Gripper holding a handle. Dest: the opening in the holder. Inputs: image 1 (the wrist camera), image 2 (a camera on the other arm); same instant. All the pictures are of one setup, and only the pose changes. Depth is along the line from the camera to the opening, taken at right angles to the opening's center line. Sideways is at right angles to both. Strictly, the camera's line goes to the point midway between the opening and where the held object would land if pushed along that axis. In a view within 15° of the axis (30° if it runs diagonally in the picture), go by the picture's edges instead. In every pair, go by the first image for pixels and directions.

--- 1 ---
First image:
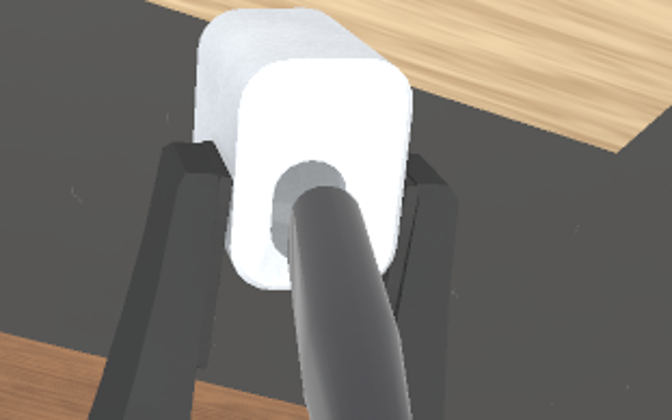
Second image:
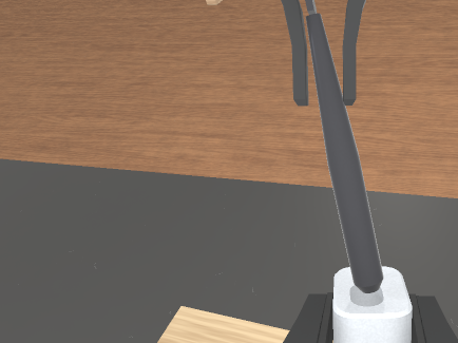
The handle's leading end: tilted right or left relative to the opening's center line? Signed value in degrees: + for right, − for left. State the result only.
11.2
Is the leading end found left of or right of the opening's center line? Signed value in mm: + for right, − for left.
1.3
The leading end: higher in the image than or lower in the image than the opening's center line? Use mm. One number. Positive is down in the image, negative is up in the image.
1.1
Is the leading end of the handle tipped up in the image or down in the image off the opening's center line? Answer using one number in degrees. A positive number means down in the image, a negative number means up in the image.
1.1

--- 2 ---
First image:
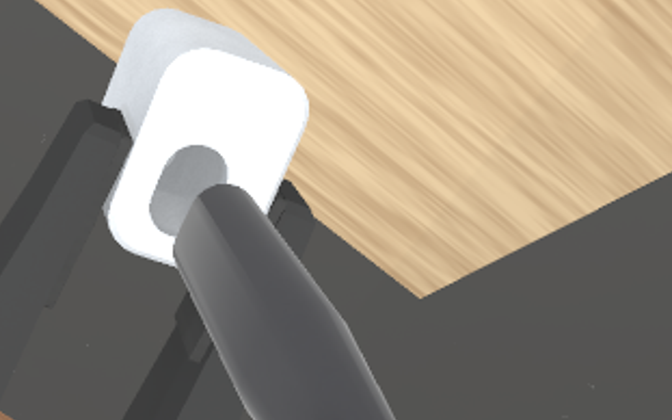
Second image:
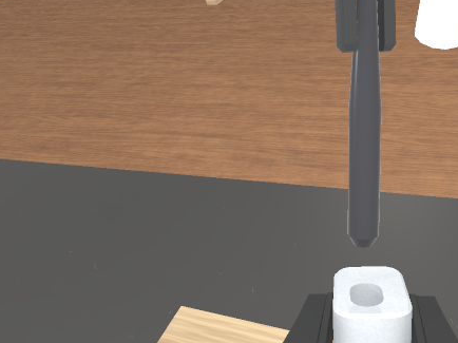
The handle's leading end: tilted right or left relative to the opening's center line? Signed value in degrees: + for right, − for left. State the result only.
-0.3
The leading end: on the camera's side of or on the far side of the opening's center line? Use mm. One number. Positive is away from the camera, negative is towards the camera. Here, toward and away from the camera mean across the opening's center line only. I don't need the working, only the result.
-1.6
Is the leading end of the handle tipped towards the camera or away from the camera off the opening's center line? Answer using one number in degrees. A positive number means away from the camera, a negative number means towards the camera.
-0.8

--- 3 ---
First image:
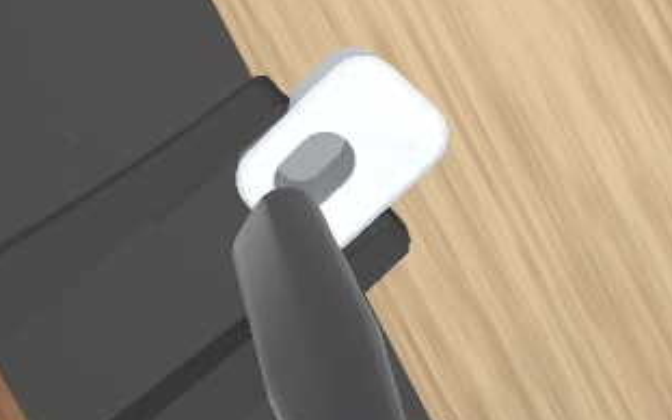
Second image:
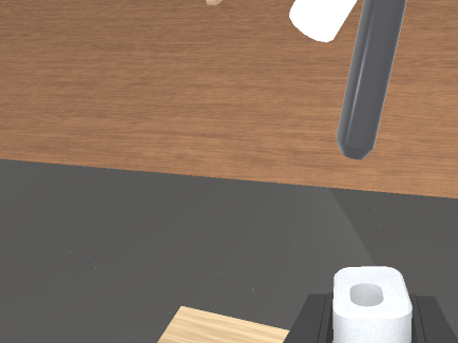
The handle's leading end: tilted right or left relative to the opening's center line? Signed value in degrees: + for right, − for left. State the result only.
-7.8
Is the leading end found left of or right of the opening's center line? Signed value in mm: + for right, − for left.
-7.7
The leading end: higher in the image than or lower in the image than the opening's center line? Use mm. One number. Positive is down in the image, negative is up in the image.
1.0
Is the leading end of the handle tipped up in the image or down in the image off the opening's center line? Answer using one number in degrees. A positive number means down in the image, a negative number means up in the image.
-9.5
